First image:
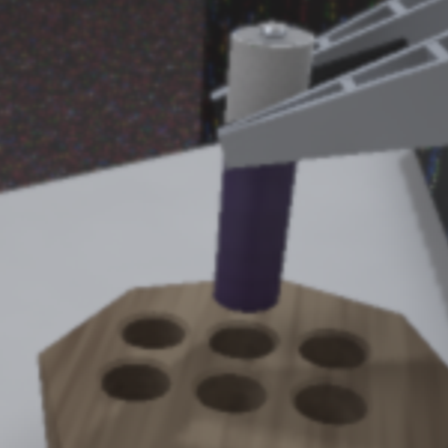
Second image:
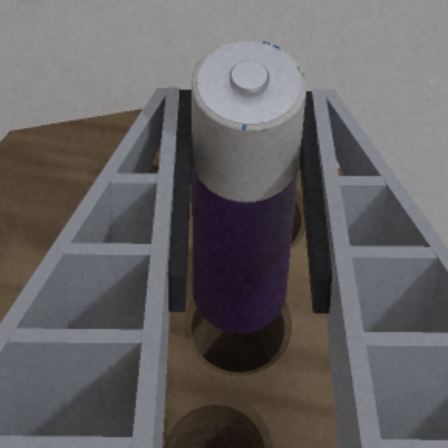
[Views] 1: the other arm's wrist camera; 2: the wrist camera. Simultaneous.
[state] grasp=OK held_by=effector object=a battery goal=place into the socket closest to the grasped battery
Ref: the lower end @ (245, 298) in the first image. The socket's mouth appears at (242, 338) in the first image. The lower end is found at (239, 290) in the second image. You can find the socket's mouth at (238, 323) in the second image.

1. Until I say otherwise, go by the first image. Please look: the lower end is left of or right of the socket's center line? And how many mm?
0 mm
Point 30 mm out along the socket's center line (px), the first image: (254, 205)
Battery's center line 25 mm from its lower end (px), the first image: (258, 180)
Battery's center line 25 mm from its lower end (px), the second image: (243, 196)
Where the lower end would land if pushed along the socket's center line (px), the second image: (238, 323)
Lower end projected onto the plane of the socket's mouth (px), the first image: (241, 338)
